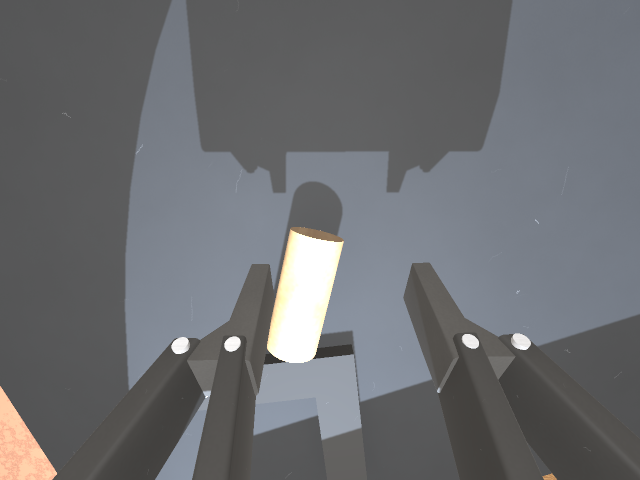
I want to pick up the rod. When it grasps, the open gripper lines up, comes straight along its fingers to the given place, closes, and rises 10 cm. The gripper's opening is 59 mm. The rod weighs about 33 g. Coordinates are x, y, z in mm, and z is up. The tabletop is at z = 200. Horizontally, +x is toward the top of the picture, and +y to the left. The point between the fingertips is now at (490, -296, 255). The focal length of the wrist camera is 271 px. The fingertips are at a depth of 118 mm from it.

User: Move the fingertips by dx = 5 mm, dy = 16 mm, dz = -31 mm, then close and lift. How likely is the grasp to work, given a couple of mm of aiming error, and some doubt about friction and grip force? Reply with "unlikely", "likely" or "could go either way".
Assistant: could go either way
